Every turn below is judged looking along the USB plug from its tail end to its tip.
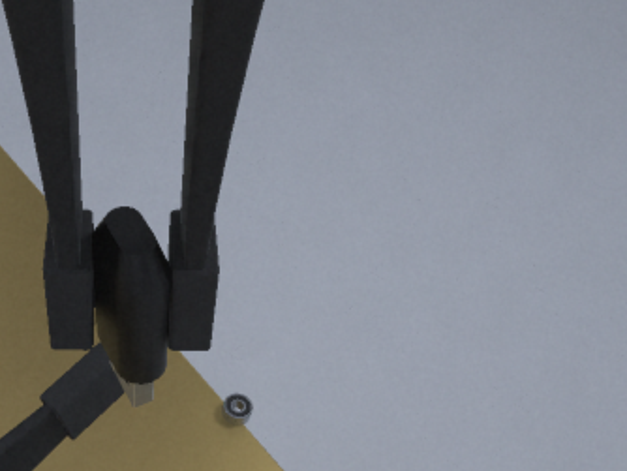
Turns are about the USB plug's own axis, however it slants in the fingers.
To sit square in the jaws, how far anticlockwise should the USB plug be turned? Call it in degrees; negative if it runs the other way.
-25

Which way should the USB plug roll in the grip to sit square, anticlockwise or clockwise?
Clockwise
